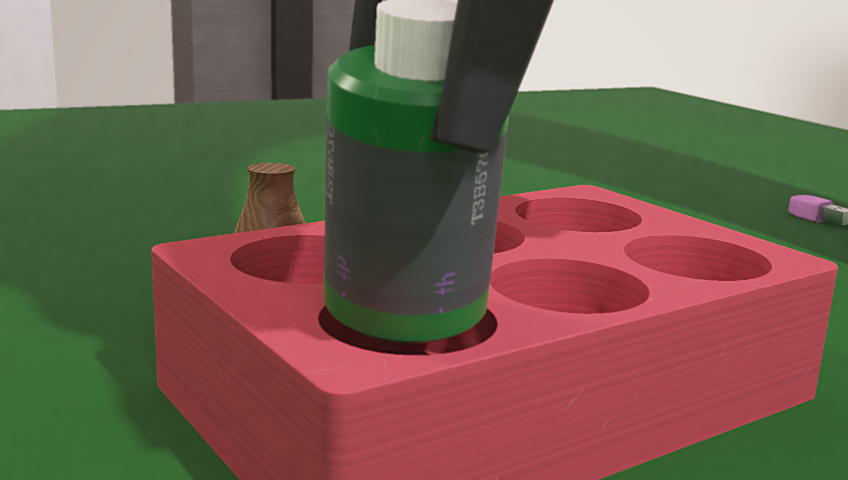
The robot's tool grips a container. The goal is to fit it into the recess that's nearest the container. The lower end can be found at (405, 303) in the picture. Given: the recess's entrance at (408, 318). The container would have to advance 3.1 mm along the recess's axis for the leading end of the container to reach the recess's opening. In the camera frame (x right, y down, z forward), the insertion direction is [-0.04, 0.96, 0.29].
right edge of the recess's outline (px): (497, 321)
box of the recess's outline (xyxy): [318, 287, 497, 355]
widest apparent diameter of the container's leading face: 146 px
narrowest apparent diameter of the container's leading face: 75 px
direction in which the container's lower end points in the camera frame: [-0.07, 0.89, 0.45]
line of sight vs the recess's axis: 68°
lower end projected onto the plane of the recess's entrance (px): (404, 315)
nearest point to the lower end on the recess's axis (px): (408, 306)

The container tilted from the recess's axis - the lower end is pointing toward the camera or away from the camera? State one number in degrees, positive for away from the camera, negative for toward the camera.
10

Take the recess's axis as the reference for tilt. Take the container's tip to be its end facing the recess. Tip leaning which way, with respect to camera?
Away from the camera.
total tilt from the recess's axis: 10°
